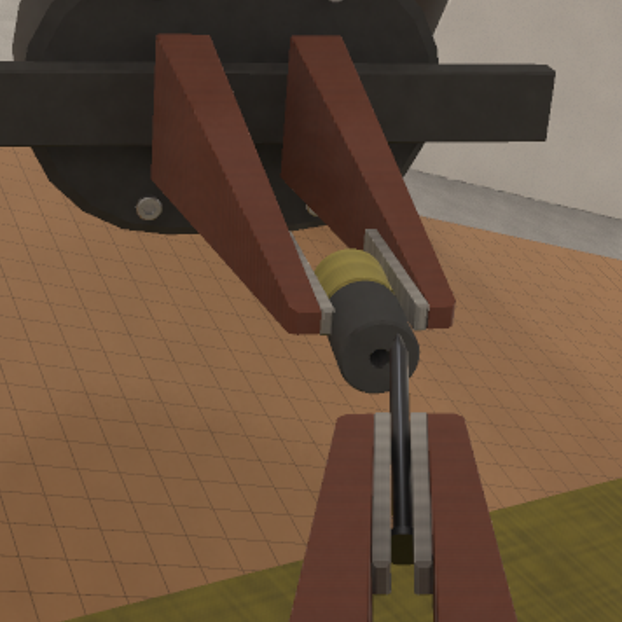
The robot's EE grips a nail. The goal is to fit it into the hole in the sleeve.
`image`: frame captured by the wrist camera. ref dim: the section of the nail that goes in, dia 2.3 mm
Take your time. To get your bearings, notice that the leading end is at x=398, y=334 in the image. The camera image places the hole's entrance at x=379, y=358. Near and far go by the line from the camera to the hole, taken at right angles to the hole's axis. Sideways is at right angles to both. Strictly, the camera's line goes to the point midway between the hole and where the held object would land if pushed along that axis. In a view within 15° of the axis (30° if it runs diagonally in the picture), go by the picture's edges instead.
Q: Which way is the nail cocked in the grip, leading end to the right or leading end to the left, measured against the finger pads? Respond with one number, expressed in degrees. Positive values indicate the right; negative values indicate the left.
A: -1
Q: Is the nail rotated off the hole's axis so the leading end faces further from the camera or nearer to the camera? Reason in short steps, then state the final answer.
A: Leading end at x=398, y=334
30 mm back along its center line: x=402, y=523
If it were straight, that would be at x=460, y=467
The difference has a component of 36.7 px further from the camera
At about 7.82 px/mm, that's 36.7 / 7.82 = 4.7 mm
Its back end leans asin(4.7 / 30) = 9° that way, so its leading end points nearer to the camera
=> nearer
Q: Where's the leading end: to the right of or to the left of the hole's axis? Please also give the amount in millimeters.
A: right, 3.4 mm
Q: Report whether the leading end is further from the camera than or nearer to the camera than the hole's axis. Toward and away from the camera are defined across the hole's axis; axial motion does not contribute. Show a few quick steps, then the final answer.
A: Leading end at x=398, y=334, hole at x=379, y=358
Gap along the axis ≈ 9.0 mm
Pushed straight in, it lands at x=382, y=301
Its miss has a component of 50.8 px nearer to the camera
Scale that way ≈ 6.73 px/mm
Offset = 50.8 / 6.73 = 7.5 mm
=> nearer
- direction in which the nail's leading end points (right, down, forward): [0.02, -0.60, 0.80]
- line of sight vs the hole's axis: 31 deg
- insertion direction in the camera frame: [-0.18, -0.38, 0.91]
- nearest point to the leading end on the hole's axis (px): x=394, y=393
